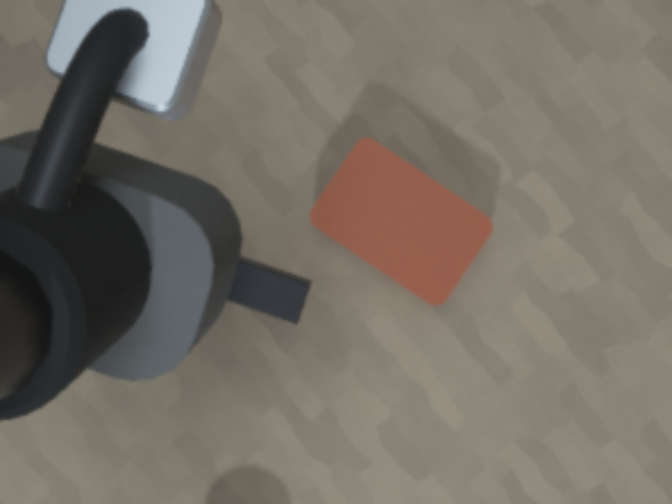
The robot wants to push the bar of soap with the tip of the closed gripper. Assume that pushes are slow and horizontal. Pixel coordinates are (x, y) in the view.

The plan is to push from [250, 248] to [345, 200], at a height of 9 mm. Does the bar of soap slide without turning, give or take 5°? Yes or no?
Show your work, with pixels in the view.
In the view, it goes mostly right.
The center of mass is at [401, 222].
The push's line passes above the center of mass.
Pushing right, above the center of mass, turns it clockwise.
Answer: No
